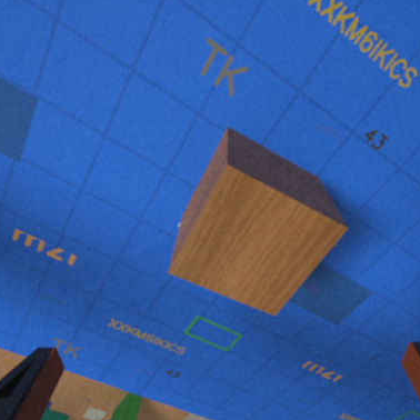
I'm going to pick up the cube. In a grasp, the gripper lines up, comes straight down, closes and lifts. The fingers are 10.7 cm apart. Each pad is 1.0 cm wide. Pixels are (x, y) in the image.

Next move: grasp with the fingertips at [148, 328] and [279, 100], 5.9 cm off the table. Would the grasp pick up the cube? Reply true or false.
false
